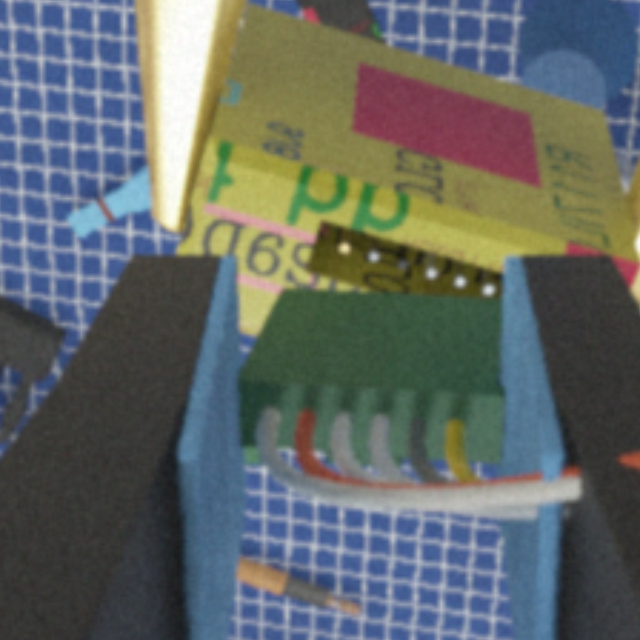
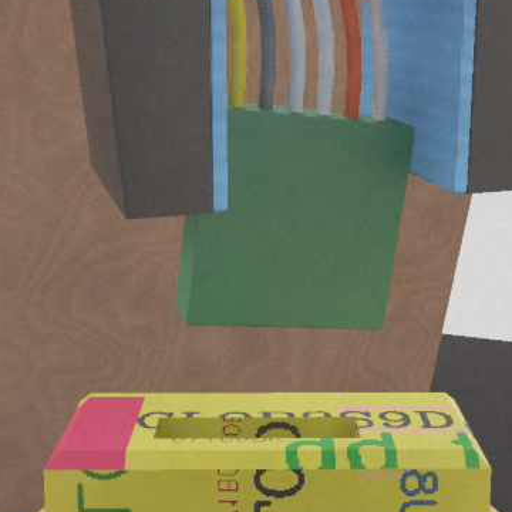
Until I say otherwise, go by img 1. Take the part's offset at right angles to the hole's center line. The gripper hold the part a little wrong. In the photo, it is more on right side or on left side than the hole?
Left side
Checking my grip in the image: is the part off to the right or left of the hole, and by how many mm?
Left, 2.0 mm
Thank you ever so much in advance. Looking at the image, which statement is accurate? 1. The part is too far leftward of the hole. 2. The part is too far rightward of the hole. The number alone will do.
1
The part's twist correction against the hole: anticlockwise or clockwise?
The twist correction is clockwise.
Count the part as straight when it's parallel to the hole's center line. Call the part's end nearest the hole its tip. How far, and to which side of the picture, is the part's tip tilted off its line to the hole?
6.3° to the right
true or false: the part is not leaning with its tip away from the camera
false
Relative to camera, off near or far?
Near
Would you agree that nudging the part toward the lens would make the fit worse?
Yes
